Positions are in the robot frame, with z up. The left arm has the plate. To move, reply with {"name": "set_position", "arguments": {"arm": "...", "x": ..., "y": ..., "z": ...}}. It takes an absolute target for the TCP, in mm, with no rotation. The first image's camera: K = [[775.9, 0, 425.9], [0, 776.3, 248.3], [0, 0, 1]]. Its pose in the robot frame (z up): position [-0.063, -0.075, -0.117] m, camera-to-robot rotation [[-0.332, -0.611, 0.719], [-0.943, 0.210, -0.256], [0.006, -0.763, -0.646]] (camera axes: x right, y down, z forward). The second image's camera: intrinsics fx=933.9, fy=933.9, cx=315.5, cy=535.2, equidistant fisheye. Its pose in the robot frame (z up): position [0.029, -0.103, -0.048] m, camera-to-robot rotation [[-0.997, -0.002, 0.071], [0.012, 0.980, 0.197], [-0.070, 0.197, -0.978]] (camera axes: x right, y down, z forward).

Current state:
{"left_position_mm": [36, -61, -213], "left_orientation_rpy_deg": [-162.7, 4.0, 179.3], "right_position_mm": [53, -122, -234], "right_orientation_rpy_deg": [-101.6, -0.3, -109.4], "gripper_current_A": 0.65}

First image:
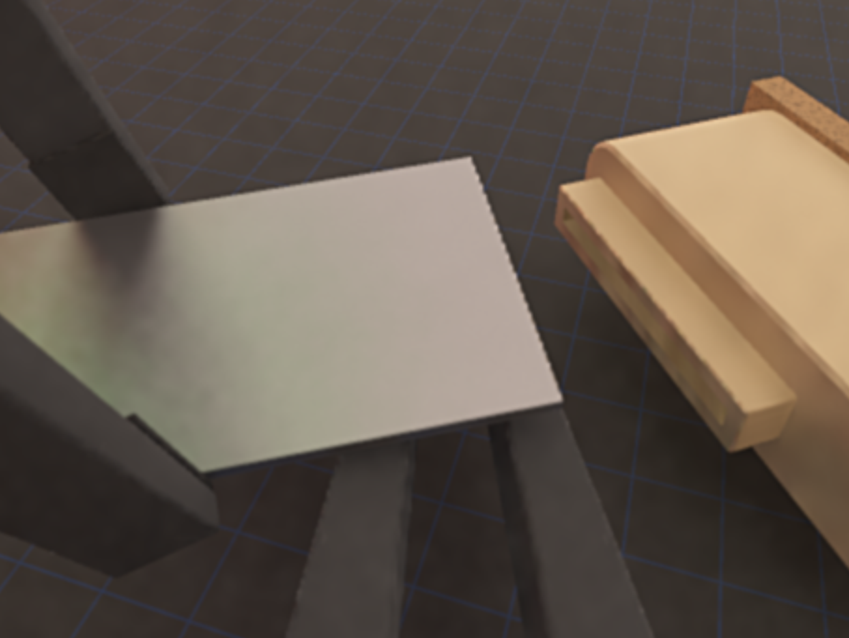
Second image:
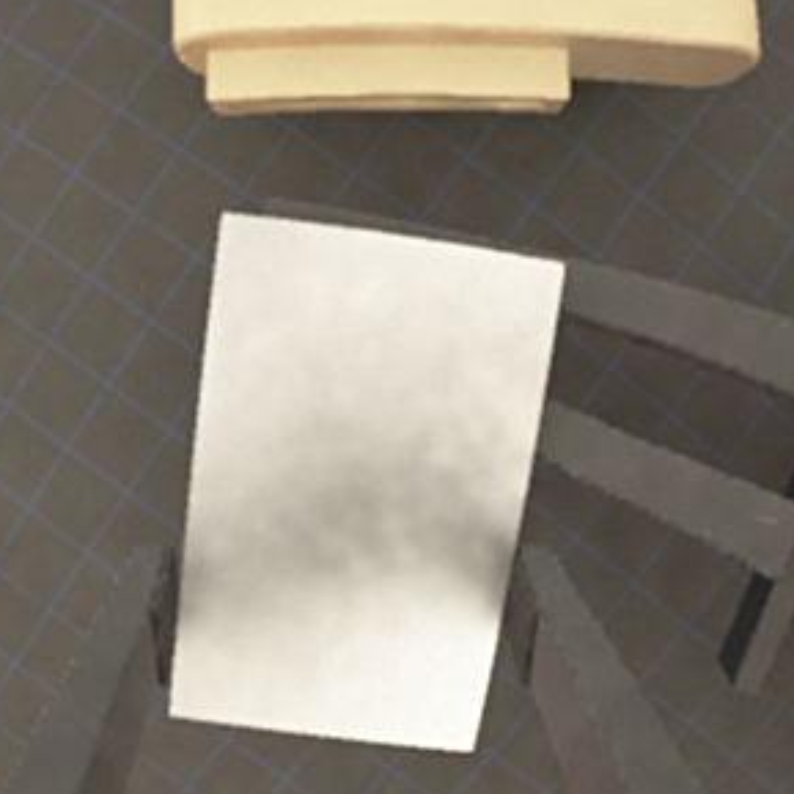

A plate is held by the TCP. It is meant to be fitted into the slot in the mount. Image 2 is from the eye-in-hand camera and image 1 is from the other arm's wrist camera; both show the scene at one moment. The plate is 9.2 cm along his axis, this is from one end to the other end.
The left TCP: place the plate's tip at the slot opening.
{"name": "set_position", "arguments": {"arm": "left", "x": 37, "y": -89, "z": -231}}
